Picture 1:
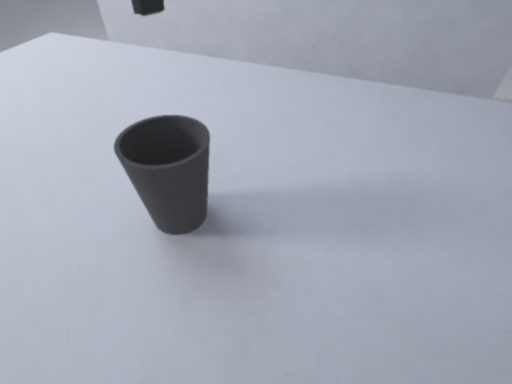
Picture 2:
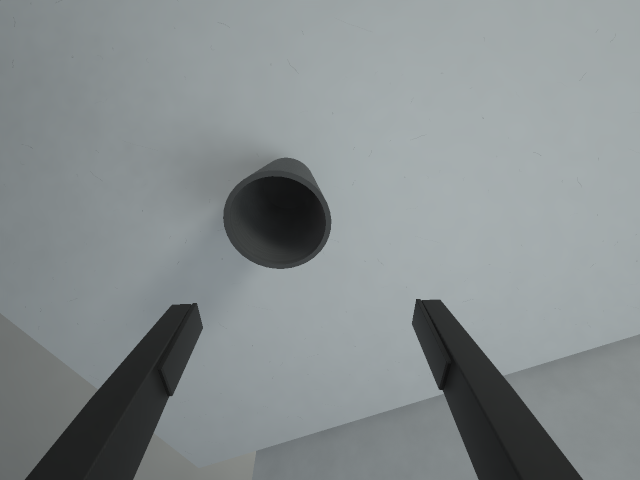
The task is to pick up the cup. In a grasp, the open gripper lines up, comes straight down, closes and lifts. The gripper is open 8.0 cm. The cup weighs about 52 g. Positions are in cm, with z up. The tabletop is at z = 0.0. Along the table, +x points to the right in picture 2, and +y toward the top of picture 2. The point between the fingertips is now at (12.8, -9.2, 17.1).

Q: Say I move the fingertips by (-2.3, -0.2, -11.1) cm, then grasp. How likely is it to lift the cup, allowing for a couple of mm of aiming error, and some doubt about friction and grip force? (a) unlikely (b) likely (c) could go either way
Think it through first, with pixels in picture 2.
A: Open fingertips: (220, 210) and (334, 208)
Their height above the table: 6.0 cm
Way in: clear.
The fingers overlap it by 2.2 cm from their tips.
Width at the pads: 6.8 cm
Once gripped, the pads press on it head-on.
Weight: about 52 g
Center of mass: (283, 200), 0.2 cm horizontally from the middle of where it's gripped
The pads can hold that.
Answer: b

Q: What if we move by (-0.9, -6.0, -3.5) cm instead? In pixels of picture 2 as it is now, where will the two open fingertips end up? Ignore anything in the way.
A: (224, 354) and (364, 351)

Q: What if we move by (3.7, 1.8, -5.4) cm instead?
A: (303, 214) and (459, 212)

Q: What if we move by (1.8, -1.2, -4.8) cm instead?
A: (268, 271) and (417, 268)

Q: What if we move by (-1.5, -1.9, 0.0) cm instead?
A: (171, 351) and (369, 347)
